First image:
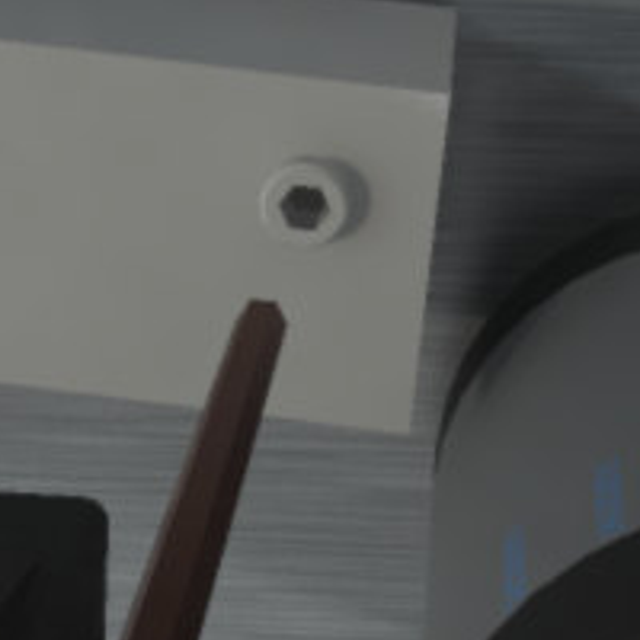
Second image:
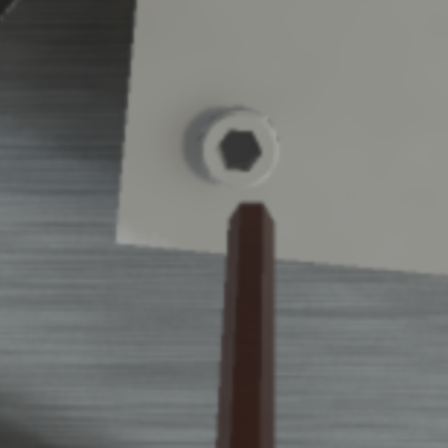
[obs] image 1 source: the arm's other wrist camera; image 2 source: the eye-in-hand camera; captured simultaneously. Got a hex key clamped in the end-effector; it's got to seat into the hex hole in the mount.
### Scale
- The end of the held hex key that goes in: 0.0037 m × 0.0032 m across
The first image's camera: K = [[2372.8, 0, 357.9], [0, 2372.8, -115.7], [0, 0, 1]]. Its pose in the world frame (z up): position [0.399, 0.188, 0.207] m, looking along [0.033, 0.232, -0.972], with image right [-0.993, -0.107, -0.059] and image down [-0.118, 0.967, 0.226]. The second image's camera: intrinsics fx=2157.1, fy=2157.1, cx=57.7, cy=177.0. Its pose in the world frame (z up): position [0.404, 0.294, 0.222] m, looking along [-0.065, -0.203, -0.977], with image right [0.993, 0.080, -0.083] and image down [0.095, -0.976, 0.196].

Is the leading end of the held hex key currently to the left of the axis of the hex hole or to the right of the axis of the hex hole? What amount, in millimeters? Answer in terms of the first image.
left, 1.2 mm
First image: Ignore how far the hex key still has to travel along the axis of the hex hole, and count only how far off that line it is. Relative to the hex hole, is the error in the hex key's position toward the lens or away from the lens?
Toward the lens
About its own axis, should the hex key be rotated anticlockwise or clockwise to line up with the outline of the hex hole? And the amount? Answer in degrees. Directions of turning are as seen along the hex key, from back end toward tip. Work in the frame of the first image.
clockwise, 4 degrees
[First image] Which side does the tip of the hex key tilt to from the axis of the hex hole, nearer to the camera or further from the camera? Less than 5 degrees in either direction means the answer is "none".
further
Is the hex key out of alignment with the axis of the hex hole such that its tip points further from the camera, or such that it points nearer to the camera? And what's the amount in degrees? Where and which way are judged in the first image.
further, 9 degrees
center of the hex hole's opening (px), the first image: (304, 208)
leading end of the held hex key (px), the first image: (262, 321)
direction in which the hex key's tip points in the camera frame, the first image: [0.04, -0.07, 1.00]
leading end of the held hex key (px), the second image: (251, 219)
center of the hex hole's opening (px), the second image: (239, 150)
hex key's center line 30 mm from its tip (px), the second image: (246, 382)
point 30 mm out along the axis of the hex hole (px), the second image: (238, 221)
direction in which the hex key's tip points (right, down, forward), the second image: [0.09, -0.34, 0.93]
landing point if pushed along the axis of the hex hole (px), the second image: (250, 161)
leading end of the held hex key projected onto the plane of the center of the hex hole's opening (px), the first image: (292, 196)
